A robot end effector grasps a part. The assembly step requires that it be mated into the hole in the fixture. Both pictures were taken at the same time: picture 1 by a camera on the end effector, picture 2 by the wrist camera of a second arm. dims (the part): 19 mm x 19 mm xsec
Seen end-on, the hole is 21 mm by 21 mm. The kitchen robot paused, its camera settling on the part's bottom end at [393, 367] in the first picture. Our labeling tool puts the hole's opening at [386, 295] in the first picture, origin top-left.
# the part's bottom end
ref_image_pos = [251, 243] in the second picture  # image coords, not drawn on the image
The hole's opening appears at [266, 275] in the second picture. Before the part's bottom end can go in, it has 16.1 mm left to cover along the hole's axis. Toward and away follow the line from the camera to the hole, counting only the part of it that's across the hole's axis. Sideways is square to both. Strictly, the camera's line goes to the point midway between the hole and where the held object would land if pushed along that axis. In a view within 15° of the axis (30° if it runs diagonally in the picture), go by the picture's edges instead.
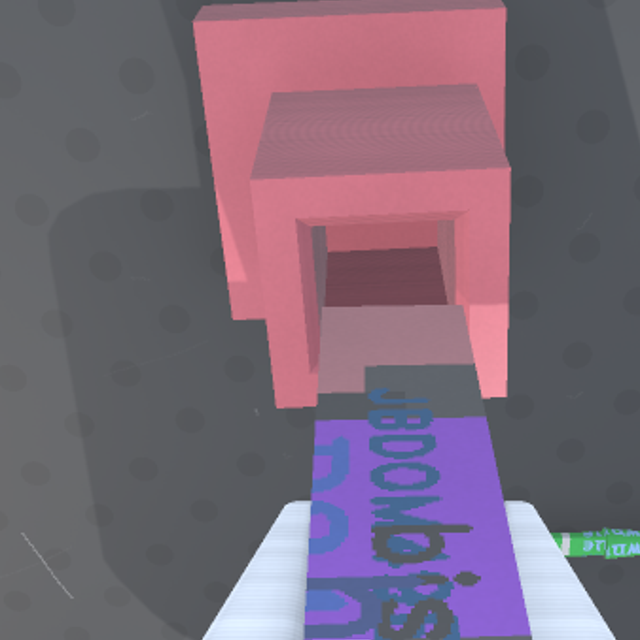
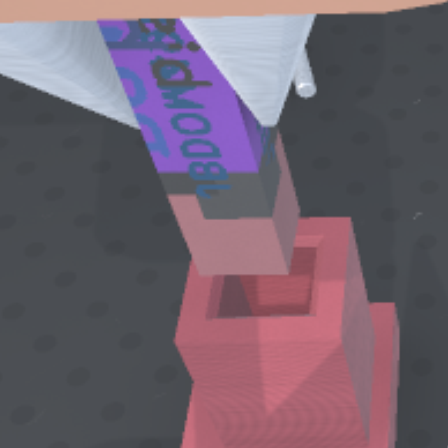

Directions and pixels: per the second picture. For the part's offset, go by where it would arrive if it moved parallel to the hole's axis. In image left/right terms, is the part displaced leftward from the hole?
Yes
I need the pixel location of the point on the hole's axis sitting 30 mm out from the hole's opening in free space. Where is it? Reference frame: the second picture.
[238, 185]
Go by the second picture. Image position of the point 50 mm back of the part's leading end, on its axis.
[191, 61]
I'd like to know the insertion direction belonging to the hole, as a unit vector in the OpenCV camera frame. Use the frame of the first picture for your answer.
[-0.04, -0.55, 0.83]
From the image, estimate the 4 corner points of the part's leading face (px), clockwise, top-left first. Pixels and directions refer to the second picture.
[215, 211], [300, 211], [289, 275], [199, 276]
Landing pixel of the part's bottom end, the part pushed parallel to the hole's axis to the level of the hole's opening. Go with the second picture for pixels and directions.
[266, 288]
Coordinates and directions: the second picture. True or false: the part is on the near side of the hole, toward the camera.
True
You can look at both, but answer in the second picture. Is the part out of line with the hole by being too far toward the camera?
Yes
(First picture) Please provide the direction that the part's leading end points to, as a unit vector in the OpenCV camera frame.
[-0.04, -0.55, 0.83]
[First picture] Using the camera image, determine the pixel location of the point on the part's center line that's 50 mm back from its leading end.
[408, 589]
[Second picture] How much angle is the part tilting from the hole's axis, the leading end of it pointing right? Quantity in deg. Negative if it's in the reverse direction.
0
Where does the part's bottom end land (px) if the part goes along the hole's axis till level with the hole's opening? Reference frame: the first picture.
[389, 319]
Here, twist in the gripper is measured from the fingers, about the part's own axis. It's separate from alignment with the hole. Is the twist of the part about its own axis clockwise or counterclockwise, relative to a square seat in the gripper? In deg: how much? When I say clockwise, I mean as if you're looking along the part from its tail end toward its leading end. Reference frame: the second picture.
0 degrees
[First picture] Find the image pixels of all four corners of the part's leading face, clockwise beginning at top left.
[322, 306], [462, 303], [459, 424], [328, 427]
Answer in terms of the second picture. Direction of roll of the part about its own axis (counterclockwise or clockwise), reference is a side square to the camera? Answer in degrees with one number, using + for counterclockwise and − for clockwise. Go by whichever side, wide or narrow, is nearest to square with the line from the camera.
-22
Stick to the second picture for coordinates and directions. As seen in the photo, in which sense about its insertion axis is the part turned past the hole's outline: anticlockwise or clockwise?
clockwise
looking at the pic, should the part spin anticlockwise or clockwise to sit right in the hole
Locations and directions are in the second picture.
anticlockwise
